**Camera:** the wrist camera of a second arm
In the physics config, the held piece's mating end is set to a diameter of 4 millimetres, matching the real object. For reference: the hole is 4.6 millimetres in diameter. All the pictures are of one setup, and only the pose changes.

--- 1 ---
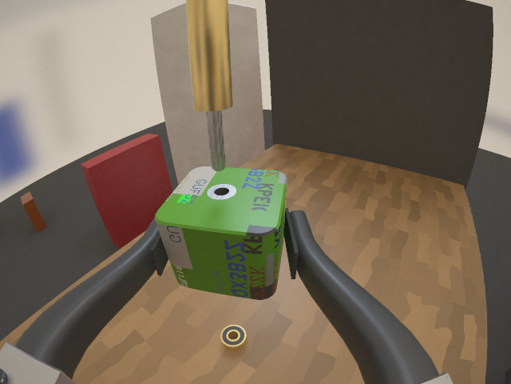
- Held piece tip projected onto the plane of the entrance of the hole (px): (221, 191)
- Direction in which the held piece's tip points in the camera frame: [0.03, 0.85, 0.53]
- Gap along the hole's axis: 7.5 mm

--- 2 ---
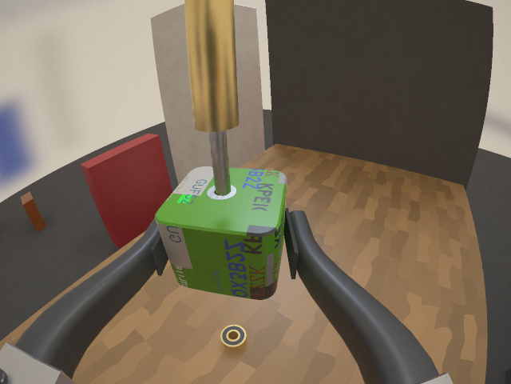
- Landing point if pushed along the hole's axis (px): (225, 209)
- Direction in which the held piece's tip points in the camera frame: [0.03, 0.85, 0.53]
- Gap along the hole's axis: 5.2 mm
